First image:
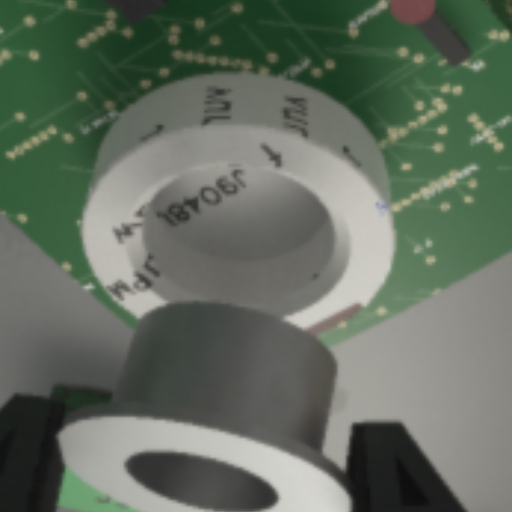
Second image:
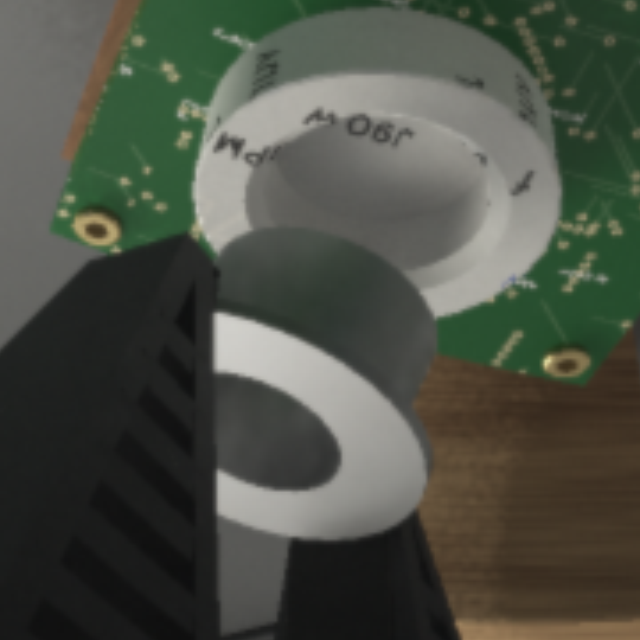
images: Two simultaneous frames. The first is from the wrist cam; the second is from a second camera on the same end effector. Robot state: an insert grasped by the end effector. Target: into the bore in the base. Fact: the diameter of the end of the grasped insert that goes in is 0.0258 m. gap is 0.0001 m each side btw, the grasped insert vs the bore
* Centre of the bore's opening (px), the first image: x=237, y=247
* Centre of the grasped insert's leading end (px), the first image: x=235, y=354
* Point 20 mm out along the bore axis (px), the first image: x=231, y=352
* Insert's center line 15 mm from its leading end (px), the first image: x=209, y=454
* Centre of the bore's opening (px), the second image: x=376, y=209
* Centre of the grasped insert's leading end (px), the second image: x=321, y=314
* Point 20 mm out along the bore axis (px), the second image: x=372, y=332
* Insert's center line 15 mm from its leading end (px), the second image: x=267, y=405
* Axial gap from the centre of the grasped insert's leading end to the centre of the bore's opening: 14.3 mm
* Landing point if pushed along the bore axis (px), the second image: x=328, y=228
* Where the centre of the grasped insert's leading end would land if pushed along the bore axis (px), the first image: x=239, y=281
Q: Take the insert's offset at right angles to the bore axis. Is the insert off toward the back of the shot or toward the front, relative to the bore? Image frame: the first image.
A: Toward the back
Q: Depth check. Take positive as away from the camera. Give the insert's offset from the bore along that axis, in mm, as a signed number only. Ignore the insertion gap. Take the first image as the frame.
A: +6.5
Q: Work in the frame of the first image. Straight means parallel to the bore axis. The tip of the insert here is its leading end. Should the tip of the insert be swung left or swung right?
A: It should be swung left.
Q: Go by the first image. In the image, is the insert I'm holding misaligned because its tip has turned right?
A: Yes
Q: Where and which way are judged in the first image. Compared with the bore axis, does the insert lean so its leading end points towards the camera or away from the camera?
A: Towards
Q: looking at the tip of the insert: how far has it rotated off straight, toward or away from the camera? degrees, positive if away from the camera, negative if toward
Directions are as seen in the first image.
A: -14°
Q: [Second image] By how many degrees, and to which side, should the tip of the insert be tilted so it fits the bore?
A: 17° to the left
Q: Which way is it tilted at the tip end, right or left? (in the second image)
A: right
